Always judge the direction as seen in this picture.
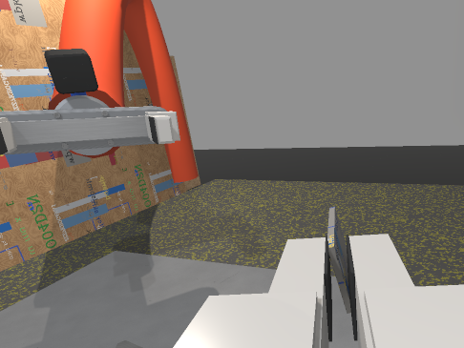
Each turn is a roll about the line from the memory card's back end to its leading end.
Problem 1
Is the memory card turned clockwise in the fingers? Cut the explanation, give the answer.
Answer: no
